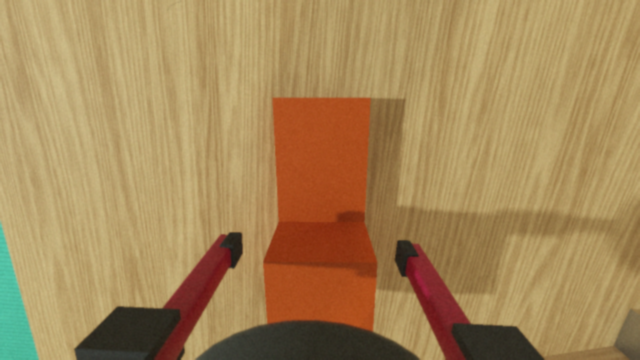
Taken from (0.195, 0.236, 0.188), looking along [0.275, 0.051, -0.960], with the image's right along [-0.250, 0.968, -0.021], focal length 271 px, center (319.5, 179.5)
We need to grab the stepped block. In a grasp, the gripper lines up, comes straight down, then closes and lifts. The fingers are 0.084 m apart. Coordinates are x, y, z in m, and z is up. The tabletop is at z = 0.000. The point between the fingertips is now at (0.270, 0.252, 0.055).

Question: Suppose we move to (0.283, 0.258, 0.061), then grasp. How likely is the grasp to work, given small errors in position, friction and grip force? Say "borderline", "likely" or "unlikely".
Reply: likely

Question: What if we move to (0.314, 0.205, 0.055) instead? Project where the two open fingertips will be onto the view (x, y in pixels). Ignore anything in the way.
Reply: (150, 289) and (293, 296)
